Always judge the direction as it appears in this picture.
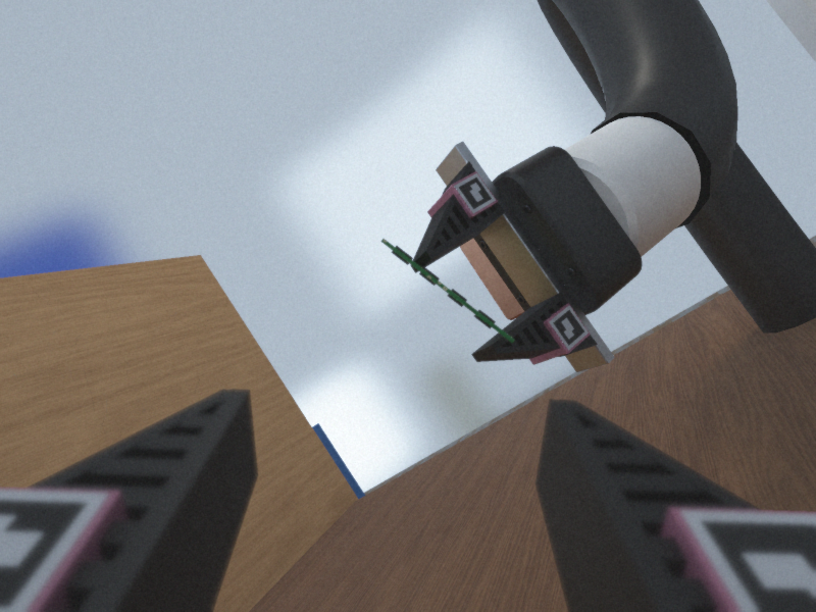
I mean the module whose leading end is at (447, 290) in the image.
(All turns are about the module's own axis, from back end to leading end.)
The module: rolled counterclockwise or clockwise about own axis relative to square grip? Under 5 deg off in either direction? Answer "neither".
Counterclockwise

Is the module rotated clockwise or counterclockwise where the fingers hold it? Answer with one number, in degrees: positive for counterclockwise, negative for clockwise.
18
